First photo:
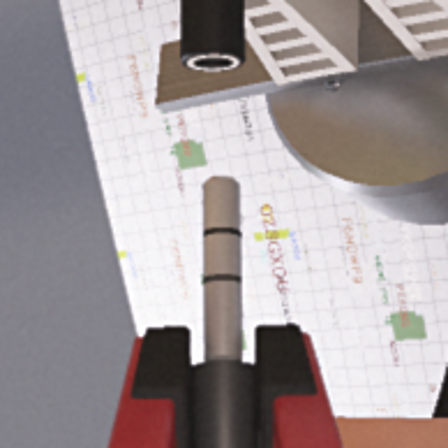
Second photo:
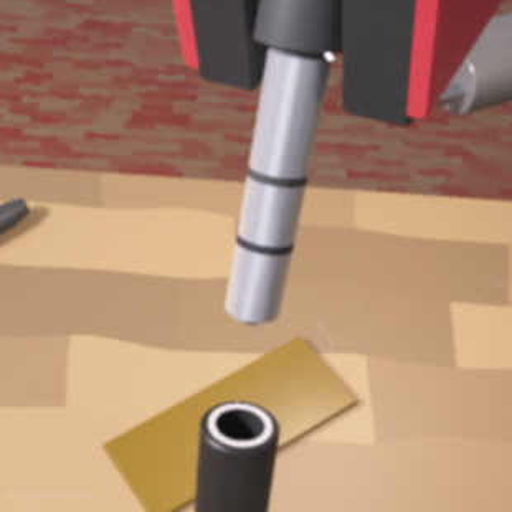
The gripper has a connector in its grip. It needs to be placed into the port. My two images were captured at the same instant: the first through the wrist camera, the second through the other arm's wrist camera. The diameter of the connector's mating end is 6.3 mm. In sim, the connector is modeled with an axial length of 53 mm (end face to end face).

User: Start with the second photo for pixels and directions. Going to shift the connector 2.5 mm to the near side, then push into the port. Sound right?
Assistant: Not yet. That move goes the wrong way. Tilt the connector's back end 4 degrees left and 9 degrees to the near side, pivoting on its tip. Shift the connector 2.5 mm to the far side. Then slide it straight in.
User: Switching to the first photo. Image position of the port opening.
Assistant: (213, 62)
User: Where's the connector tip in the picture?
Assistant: (221, 179)
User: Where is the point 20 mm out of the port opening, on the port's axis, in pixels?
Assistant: (214, 183)
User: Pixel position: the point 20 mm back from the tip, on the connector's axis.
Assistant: (222, 301)
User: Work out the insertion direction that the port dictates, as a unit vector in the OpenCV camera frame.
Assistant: [-0.02, -1.00, -0.01]
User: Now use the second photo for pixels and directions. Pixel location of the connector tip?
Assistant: (251, 317)
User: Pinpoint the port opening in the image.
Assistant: (240, 424)
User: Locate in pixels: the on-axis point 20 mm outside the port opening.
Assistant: (253, 298)
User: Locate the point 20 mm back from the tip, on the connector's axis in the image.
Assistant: (283, 145)
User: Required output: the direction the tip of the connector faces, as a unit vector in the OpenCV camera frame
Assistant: [-0.10, 0.86, 0.50]
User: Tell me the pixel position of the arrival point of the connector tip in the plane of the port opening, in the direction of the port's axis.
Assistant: (238, 437)
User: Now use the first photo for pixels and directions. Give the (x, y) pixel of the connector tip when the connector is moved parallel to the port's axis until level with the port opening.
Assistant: (219, 66)
